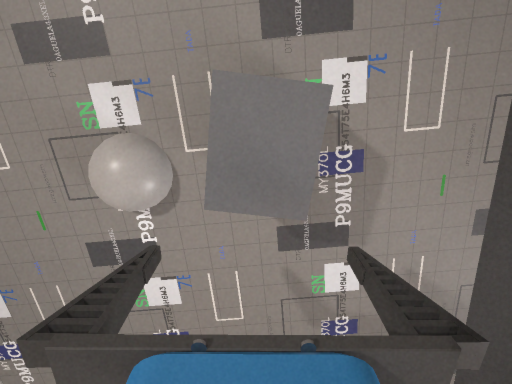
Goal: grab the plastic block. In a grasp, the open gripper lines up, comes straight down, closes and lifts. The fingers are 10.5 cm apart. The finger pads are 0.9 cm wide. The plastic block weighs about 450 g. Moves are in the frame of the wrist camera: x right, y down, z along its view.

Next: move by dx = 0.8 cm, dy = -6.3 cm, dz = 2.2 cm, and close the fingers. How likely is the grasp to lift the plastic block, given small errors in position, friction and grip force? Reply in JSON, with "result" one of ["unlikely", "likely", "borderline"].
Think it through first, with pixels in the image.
Open fingertips: [185, 147] and [348, 148]
Their height above the table: 7.8 cm
Way in: clear.
The fingers overlap it by 2.2 cm from their tips.
Width at the pads: 6.4 cm
Once gripped, the pads press on it about 5° from head-on.
Weight: about 450 g
Center of mass: [261, 138], 0.2 cm horizontally from the middle of where it's gripped
The pads can hold that.
Answer: {"result": "likely"}

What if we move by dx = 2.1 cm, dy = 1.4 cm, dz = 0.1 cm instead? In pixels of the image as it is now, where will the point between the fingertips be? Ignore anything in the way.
[291, 276]

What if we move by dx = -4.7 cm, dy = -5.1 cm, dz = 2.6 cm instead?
[182, 166]

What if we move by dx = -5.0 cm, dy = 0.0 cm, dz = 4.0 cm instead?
[183, 240]

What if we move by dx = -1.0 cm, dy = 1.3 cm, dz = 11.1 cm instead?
[244, 241]

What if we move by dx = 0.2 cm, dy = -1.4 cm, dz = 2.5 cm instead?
[257, 222]

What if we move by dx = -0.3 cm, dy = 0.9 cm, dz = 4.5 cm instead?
[250, 250]

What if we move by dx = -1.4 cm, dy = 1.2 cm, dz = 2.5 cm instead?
[233, 262]

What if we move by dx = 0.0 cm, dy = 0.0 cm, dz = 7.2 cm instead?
[254, 233]
